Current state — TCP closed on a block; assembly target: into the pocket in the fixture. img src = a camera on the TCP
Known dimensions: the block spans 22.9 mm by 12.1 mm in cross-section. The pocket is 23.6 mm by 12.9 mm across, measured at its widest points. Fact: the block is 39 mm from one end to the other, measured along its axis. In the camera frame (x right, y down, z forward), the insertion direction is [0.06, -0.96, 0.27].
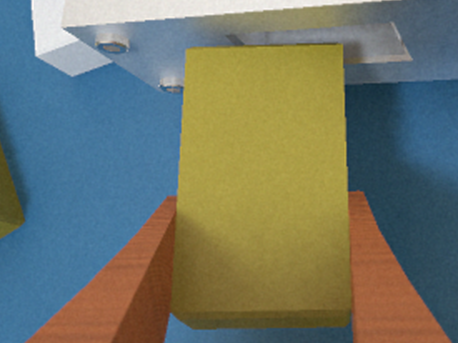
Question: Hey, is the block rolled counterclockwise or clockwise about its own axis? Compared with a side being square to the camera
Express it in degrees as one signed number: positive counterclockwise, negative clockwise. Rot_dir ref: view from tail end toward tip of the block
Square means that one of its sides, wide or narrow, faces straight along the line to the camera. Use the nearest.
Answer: 5.7
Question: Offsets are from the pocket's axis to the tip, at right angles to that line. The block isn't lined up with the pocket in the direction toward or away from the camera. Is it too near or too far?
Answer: Too far
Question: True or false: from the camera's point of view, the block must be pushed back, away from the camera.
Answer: False
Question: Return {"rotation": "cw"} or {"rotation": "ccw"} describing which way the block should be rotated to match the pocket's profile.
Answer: {"rotation": "ccw"}
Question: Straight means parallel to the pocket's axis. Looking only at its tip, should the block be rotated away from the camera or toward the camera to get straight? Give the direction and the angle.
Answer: Toward the camera, 7.0°
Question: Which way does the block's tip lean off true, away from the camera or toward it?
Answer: Away
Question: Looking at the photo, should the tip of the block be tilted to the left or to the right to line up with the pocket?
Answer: To the right.
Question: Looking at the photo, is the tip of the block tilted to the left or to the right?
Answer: To the left.
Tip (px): (268, 61)
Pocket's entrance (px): (320, 48)
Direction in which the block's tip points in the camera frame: [-0.01, -0.92, 0.38]
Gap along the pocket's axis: 0.0016 m
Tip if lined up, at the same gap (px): (319, 57)
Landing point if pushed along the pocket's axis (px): (268, 51)
